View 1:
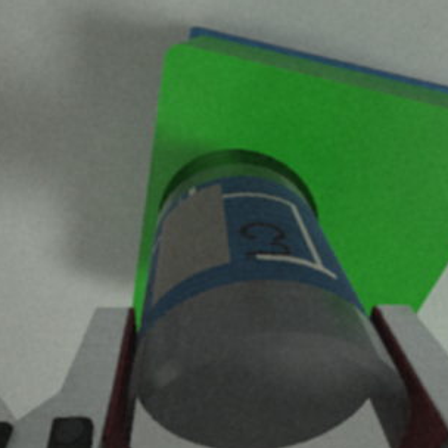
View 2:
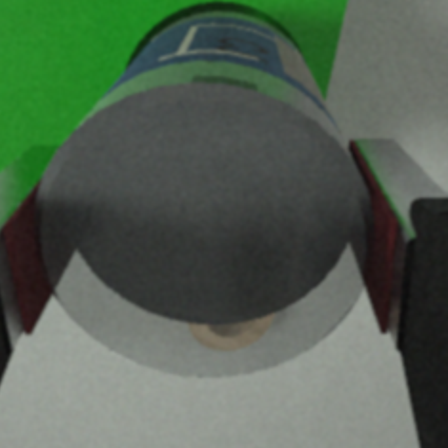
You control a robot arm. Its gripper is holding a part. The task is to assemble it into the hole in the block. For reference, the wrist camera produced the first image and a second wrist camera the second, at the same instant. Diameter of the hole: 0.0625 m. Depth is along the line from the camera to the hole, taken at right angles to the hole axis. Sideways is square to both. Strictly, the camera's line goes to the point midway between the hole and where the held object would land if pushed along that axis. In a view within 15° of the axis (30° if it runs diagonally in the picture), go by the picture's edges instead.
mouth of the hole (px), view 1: (236, 227)
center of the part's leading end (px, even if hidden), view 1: (234, 236)
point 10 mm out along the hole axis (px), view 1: (233, 239)
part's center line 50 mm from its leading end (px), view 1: (248, 329)
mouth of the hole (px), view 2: (217, 98)
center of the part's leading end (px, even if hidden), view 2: (221, 104)
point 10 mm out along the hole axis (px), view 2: (222, 107)
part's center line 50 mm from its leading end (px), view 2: (212, 170)
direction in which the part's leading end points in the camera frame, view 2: [0.03, -0.36, 0.93]
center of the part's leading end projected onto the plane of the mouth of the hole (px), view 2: (217, 98)
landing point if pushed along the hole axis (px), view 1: (236, 227)
